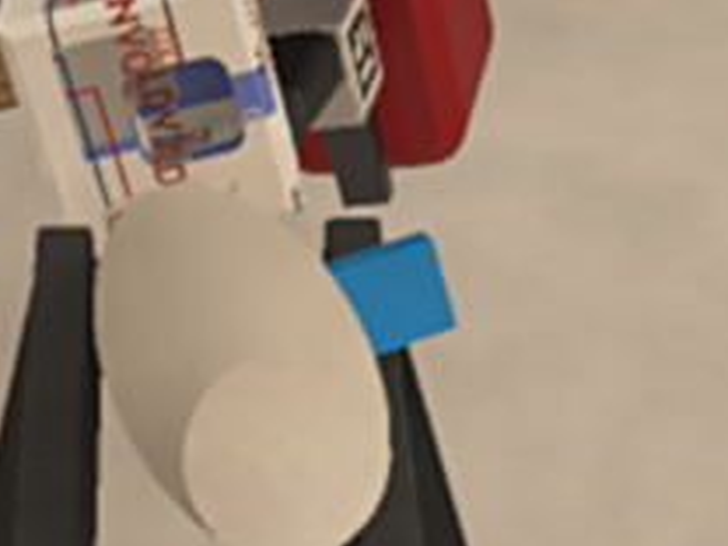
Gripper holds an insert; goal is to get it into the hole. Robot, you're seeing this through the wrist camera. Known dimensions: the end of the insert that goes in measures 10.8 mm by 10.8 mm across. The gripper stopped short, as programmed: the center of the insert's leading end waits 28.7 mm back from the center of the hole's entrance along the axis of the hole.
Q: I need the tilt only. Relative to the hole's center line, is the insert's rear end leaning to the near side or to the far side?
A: Near side

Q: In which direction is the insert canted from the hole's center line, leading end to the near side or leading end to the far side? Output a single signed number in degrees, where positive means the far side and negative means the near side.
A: 15

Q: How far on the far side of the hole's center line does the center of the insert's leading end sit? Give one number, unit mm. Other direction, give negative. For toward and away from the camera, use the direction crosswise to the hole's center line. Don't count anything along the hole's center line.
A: 0.6

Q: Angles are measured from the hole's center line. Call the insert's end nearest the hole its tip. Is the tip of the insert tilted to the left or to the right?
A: The tip is tilted to the left.

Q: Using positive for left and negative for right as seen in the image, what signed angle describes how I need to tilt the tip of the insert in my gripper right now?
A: -8°

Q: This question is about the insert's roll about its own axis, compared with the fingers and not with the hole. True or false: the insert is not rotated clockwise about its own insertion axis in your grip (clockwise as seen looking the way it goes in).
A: True
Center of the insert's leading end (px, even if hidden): (168, 240)
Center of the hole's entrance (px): (184, 113)
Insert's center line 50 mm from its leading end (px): (264, 415)
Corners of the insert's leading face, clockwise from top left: (102, 207), (203, 174), (233, 272), (133, 306)
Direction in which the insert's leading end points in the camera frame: [-0.16, -0.14, 0.98]
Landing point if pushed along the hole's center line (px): (171, 118)
